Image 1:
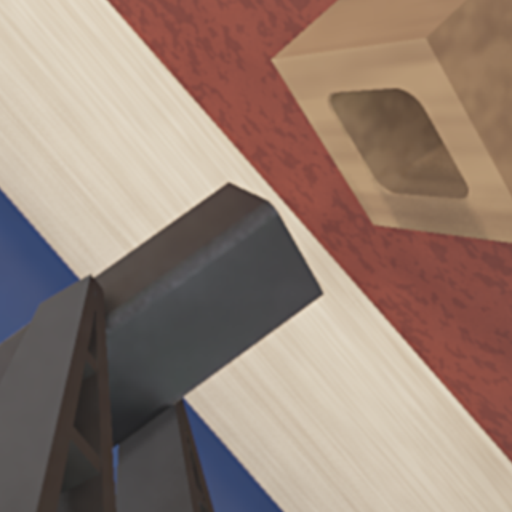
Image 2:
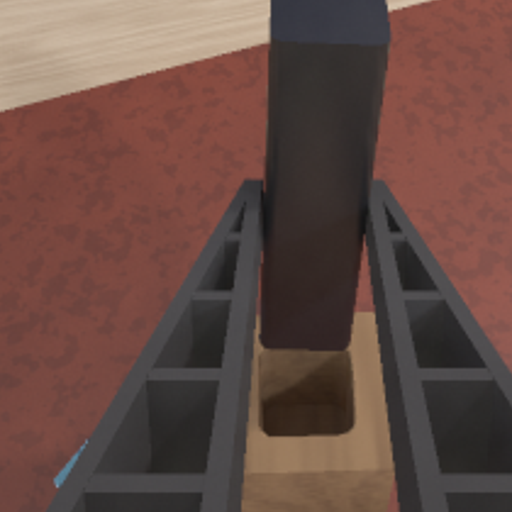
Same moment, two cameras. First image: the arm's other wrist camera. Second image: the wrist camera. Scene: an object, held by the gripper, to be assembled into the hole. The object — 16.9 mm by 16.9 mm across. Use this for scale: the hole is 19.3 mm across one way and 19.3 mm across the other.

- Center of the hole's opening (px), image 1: (395, 146)
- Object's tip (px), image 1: (274, 237)
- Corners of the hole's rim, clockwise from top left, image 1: (321, 94), (411, 88), (475, 201), (382, 194)
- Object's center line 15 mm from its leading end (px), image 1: (190, 297)
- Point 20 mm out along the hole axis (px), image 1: (301, 236)
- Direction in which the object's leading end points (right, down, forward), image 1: [0.81, -0.58, 0.08]
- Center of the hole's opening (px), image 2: (305, 388)
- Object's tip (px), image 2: (304, 313)
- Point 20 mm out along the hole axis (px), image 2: (305, 343)
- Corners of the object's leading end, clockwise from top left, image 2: (261, 278), (347, 280), (351, 351), (258, 349)
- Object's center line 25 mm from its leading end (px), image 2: (312, 220)
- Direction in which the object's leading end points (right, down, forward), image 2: [-0.05, 0.77, 0.64]
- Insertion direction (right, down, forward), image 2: [0.00, 0.64, 0.77]
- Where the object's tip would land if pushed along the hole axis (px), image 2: (304, 362)
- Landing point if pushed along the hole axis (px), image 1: (369, 145)
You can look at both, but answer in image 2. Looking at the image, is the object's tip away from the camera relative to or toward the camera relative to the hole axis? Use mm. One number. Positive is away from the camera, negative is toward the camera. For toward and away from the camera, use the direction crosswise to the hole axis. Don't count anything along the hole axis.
5.6
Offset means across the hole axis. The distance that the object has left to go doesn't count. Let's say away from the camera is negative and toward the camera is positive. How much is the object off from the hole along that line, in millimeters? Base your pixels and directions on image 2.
-5.6 mm
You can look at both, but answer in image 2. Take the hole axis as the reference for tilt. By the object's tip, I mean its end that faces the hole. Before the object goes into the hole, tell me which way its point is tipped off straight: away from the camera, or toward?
Toward
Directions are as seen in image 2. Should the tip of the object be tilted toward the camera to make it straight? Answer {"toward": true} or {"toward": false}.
{"toward": false}
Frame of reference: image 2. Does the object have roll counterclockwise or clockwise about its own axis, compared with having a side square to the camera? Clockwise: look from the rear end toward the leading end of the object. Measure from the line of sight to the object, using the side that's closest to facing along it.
Counterclockwise
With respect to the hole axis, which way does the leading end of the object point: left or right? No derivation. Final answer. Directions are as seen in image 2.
Left
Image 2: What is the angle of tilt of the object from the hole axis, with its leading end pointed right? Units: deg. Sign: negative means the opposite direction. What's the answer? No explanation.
-3
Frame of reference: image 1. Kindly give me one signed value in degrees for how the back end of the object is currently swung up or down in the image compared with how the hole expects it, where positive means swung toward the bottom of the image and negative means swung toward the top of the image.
-8°
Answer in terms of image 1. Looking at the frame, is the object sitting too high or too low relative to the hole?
Too high
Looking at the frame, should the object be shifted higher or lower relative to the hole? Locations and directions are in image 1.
Lower
